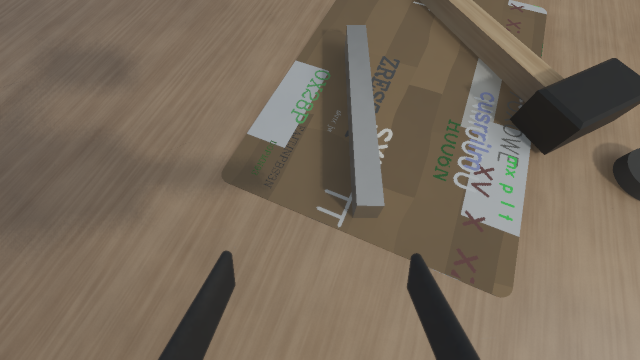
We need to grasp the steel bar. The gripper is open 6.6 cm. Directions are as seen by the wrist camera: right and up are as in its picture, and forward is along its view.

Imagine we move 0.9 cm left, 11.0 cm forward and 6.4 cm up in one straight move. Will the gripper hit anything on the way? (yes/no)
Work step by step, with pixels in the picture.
Path of the gripper's tip: (321, 269) to (308, 141)
Height above the table: 8.9 cm to 1.8 cm
After 10.4 cm, a finger hits the steel bar at (359, 165).
Answer: yes

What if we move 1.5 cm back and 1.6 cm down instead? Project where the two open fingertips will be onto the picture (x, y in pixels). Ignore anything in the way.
(220, 332) and (422, 335)

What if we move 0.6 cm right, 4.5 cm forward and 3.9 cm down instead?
(272, 313) and (393, 315)
